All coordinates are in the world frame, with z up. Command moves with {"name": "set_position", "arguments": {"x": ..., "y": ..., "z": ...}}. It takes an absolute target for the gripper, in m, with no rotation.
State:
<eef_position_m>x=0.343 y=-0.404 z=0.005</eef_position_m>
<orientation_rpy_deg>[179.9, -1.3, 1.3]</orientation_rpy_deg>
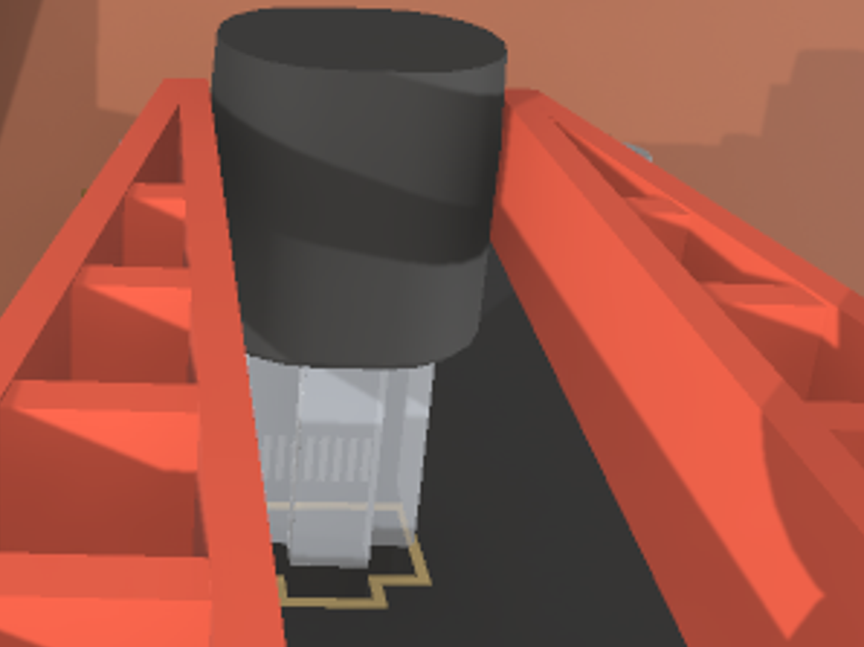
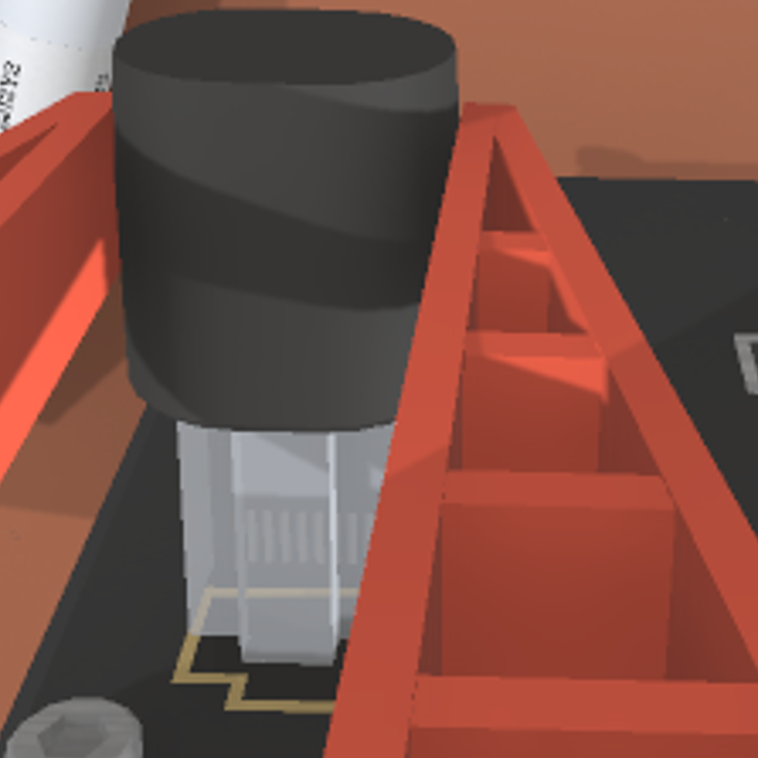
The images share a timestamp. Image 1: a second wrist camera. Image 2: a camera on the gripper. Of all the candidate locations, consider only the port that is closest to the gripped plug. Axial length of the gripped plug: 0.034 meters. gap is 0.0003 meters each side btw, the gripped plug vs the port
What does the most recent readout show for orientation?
[179.9, -1.3, 1.3]

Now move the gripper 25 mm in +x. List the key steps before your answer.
Now at x=0.343 y=-0.404 z=0.005
Move by x=0.025 y=0.000 z=0.000
x: 0.343 + 0.025 = 0.368
y: -0.404 + 0.000 = -0.404
z: 0.005 + 0.000 = 0.005
=> {"name": "set_position", "arguments": {"x": 0.368, "y": -0.404, "z": 0.005}}
